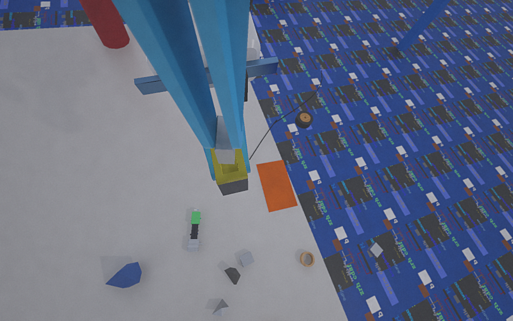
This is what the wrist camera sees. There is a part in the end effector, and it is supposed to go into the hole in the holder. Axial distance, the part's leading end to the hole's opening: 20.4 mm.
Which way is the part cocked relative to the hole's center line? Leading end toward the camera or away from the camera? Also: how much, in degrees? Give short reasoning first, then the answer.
Leading end at (227, 148)
20 mm back along its center line: (225, 133)
If it were straight, that would be at (223, 130)
The difference has a component of 3.2 px toward the camera
At about 1.82 px/mm, that's 3.2 / 1.82 = 1.8 mm
Its rear end leans asin(1.8 / 20) = 5° that way, so its leading end points away from the camera
Final answer: Away, 5°

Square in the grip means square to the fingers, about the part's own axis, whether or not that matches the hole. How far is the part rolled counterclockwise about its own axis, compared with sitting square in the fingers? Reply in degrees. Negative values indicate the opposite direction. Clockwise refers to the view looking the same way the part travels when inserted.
1

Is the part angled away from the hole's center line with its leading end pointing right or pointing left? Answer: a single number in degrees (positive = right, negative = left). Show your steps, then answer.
Leading end at (227, 148)
20 mm back along its center line: (225, 133)
If it were straight, that would be at (223, 130)
The difference has a component of 1.1 px right
At about 2.11 px/mm, that's 1.1 / 2.11 = 0.5 mm
Its rear end leans asin(0.5 / 20) = 1° that way, so its leading end points left
Final answer: -1

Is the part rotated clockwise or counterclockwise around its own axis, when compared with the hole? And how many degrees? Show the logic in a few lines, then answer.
Across its leading end, its midline runs from (220, 148) to (234, 149)
Matched to the hole, that would run from (220, 150) to (234, 147)
So it's rolled about 14° clockwise
Final answer: Clockwise, 14°

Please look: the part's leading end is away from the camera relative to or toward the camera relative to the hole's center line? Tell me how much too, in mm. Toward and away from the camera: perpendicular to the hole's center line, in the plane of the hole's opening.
Toward, 3.4 mm

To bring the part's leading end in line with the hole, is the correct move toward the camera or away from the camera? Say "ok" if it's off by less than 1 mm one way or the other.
Away

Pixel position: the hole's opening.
(227, 158)

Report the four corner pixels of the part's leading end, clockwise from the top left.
(221, 134), (234, 135), (233, 163), (219, 163)

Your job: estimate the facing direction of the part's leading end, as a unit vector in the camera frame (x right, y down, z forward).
[-0.08, 0.29, 0.95]

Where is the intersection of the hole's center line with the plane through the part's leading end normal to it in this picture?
(224, 144)

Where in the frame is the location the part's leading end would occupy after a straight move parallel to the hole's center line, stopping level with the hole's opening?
(230, 162)
